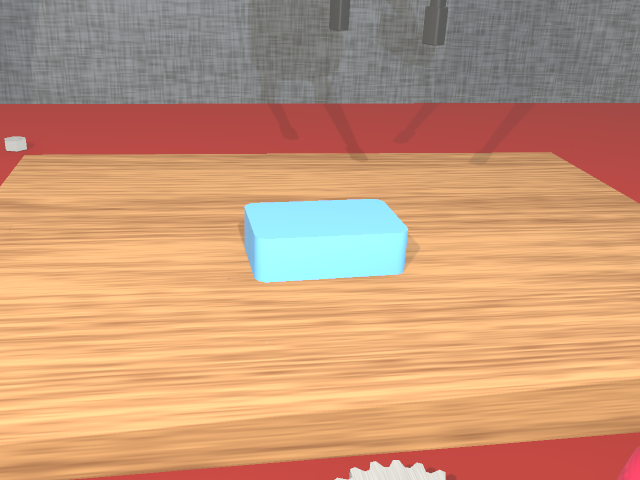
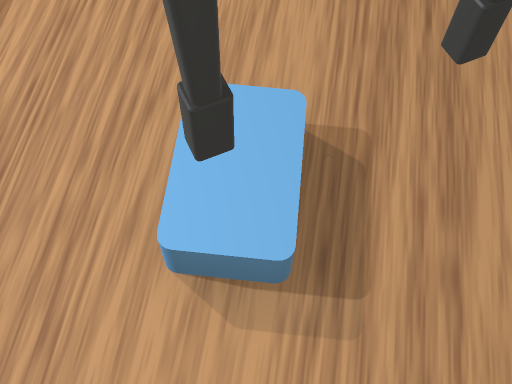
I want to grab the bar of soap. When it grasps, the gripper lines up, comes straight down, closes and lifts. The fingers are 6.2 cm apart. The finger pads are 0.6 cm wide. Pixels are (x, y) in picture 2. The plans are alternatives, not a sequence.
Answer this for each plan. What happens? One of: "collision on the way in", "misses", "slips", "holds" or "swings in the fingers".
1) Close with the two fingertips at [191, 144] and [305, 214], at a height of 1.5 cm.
collision on the way in
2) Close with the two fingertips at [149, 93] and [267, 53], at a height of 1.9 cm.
misses
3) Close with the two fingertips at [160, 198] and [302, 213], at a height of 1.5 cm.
holds
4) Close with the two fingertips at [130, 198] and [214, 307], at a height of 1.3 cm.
slips
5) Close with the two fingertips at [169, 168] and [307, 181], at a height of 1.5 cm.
holds
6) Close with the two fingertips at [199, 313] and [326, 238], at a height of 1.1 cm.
slips
